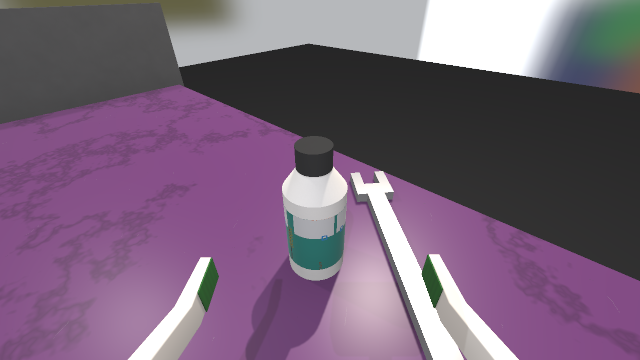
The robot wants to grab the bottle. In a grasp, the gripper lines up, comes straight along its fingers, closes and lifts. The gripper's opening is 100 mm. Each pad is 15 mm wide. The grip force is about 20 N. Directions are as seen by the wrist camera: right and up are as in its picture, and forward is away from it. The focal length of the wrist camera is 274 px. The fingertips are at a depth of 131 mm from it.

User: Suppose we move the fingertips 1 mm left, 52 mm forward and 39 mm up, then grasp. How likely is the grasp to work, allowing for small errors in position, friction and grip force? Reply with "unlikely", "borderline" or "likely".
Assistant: unlikely
